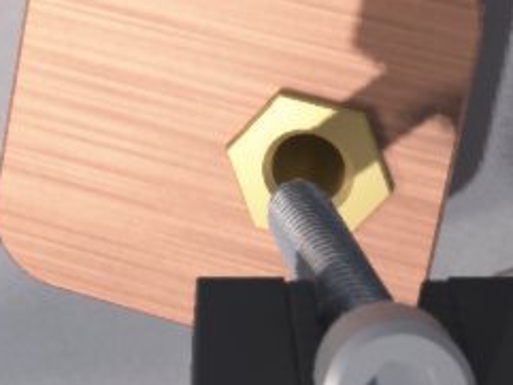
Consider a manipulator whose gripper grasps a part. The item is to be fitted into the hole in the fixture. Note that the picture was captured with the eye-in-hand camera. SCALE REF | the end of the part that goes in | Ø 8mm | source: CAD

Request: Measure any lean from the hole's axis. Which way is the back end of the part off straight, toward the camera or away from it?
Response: Toward the camera, by 13°.
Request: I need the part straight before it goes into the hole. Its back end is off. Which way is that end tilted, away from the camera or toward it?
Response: Toward the camera.
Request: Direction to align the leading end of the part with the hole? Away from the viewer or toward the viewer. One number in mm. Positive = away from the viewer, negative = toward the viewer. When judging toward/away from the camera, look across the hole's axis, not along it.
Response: 0
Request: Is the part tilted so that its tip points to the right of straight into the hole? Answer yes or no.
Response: no
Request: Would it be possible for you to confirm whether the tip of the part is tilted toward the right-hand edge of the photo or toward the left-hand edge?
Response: It is tilted toward the left-hand edge.
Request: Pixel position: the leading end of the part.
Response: (299, 212)
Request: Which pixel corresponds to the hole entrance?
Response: (307, 172)
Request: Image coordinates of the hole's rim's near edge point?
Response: (314, 138)
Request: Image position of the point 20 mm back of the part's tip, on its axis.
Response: (328, 267)
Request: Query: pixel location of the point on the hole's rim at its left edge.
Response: (271, 163)
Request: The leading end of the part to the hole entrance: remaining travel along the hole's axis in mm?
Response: 11 mm
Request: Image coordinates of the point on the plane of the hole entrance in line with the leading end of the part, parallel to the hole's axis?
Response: (306, 173)
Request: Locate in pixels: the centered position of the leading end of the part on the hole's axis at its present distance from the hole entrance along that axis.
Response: (300, 212)
